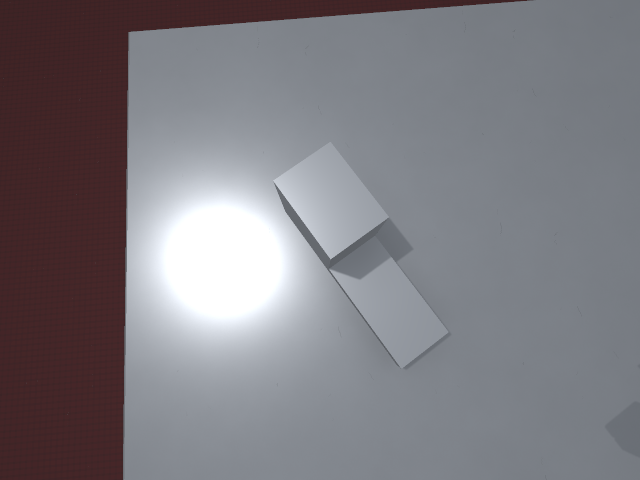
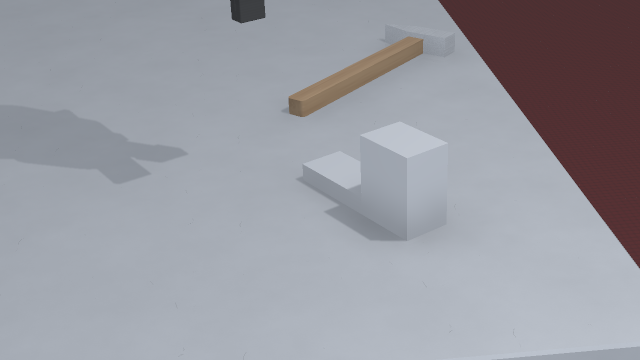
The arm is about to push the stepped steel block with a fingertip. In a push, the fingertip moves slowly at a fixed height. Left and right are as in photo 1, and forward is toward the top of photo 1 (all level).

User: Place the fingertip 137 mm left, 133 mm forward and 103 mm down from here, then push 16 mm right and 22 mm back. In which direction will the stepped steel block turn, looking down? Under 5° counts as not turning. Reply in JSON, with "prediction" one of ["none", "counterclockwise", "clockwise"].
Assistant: {"prediction": "none"}
